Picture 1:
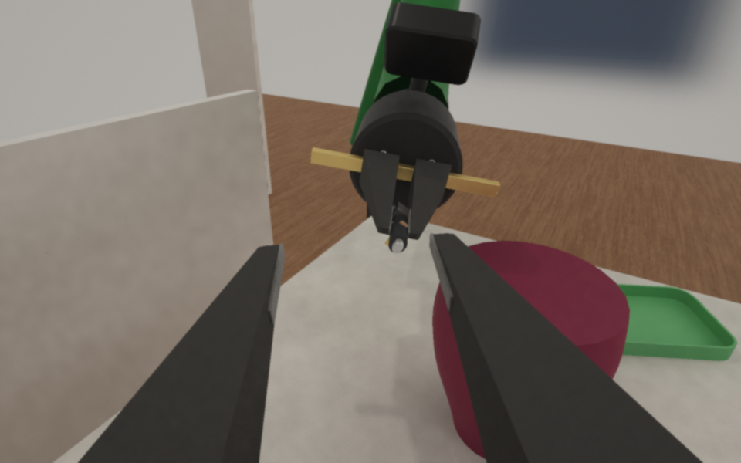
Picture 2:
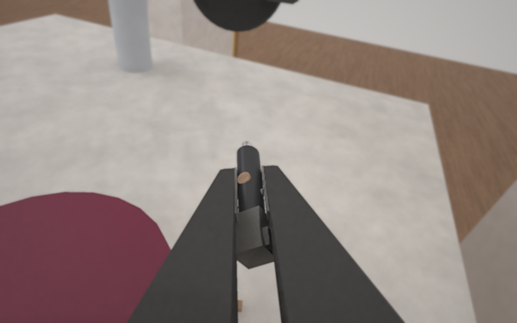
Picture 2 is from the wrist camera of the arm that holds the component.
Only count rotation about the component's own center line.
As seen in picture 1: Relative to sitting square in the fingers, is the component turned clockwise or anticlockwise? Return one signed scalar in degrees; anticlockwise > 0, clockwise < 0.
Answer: -25
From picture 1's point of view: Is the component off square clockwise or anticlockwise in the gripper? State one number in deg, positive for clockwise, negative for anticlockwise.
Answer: 25
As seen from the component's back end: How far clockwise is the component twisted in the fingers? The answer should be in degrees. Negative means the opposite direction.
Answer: -25
